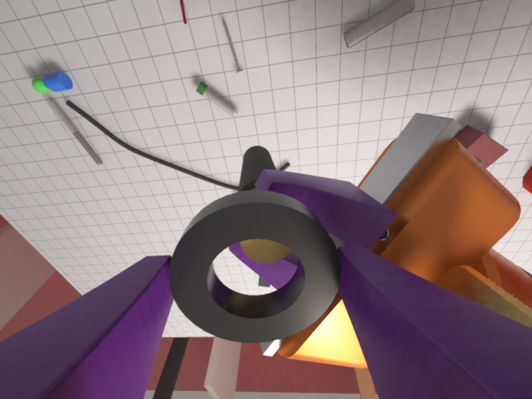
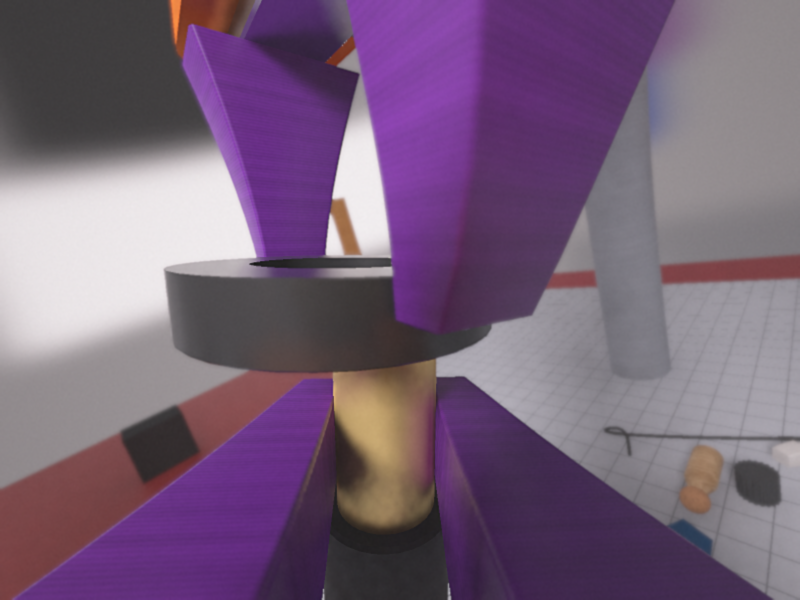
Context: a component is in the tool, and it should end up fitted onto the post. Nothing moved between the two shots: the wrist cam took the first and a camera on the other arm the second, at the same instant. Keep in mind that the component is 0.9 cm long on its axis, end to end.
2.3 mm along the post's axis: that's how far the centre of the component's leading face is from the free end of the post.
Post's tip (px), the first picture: (267, 240)
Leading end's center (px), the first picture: (256, 261)
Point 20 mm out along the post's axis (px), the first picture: (273, 287)
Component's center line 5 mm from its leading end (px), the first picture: (256, 271)
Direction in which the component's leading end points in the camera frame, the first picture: [-0.06, -0.36, 0.93]
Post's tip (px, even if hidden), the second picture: (384, 334)
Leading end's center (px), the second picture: (342, 320)
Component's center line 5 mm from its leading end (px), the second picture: (341, 288)
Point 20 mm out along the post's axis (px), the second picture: (383, 202)
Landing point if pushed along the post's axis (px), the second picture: (343, 334)
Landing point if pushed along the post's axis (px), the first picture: (255, 256)
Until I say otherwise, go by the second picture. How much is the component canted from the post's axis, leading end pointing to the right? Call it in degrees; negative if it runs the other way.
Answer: 0
